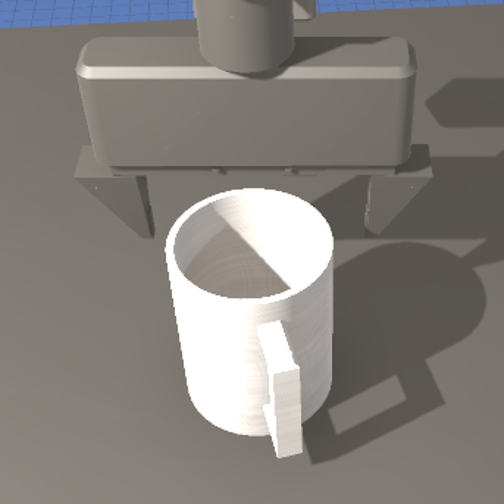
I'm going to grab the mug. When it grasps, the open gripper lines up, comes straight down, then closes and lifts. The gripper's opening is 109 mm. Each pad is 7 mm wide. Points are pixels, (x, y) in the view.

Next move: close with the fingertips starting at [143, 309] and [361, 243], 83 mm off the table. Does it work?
Yes
